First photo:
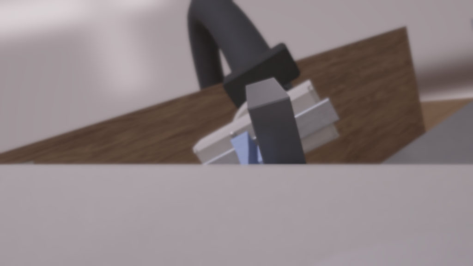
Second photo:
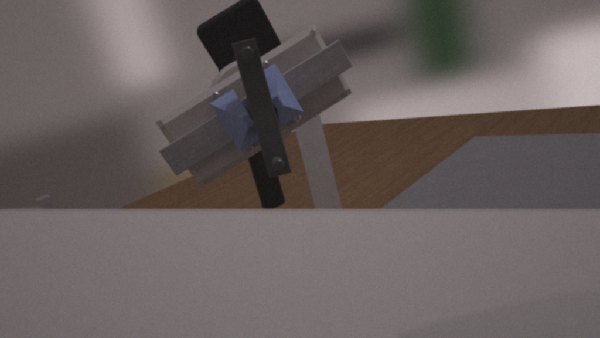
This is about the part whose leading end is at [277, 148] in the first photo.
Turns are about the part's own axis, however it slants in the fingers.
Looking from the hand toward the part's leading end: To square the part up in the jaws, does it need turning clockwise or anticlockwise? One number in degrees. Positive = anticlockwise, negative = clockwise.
-16

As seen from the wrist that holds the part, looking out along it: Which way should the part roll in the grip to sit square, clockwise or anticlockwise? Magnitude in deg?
16° clockwise

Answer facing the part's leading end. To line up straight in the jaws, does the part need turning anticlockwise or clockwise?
Anticlockwise

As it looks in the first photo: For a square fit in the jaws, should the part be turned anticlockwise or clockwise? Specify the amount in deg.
16° clockwise
